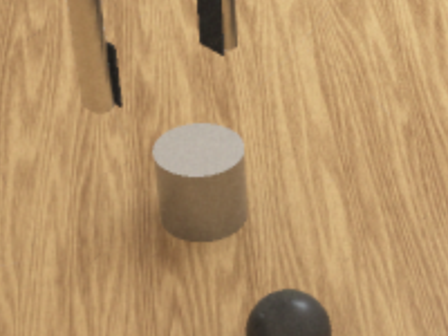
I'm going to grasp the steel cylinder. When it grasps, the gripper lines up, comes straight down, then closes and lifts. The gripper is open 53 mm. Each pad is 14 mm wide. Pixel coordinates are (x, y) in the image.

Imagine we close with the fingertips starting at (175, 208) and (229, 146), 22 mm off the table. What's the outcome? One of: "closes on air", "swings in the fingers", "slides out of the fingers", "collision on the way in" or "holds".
holds
